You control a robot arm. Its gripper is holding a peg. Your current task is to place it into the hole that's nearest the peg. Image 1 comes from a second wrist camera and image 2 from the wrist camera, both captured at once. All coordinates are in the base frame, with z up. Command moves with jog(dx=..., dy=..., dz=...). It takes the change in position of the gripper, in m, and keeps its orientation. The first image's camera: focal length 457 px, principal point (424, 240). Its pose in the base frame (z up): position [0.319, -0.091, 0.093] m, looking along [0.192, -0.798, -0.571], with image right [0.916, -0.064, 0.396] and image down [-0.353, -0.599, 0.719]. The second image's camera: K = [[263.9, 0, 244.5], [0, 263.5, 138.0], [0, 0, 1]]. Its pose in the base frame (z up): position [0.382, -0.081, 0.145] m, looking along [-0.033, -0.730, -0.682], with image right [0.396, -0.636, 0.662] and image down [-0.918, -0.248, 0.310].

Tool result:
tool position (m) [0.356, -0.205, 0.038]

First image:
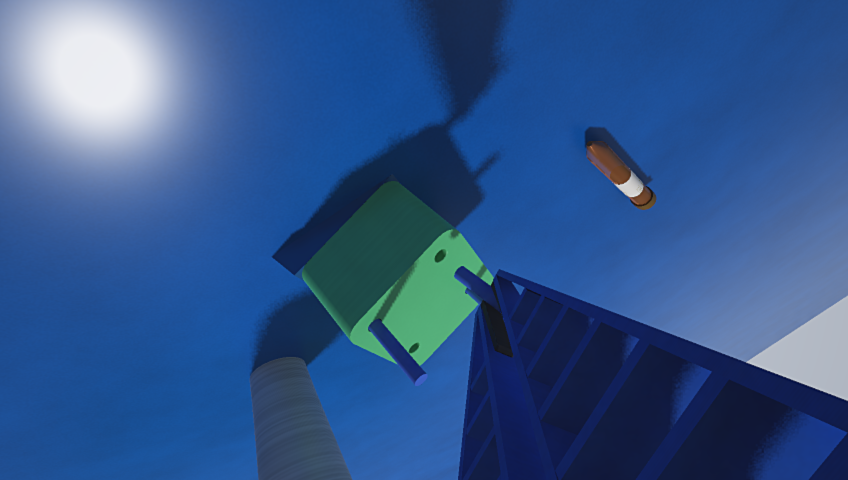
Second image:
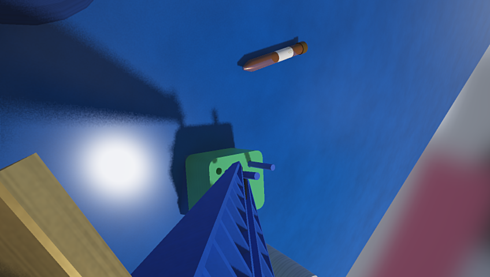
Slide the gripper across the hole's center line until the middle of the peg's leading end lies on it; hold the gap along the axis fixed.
jog(dx=0.000, dy=0.000, dz=0.000)
